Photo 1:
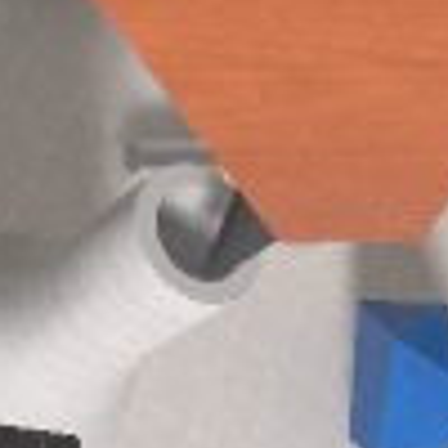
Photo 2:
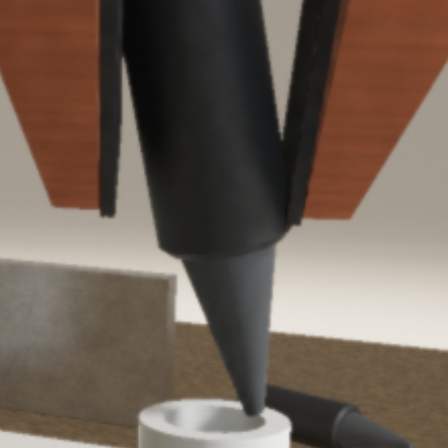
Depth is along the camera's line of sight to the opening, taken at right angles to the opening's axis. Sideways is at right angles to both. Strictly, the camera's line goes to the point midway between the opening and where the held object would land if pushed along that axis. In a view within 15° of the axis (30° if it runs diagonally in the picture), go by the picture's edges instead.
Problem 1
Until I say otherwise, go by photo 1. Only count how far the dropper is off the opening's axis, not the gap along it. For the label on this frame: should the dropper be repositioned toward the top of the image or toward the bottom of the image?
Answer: Top

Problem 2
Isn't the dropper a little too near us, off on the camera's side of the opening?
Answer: Yes

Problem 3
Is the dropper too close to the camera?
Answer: Yes.

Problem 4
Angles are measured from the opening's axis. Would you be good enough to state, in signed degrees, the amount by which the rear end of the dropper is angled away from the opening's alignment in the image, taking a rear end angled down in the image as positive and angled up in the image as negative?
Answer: -13°
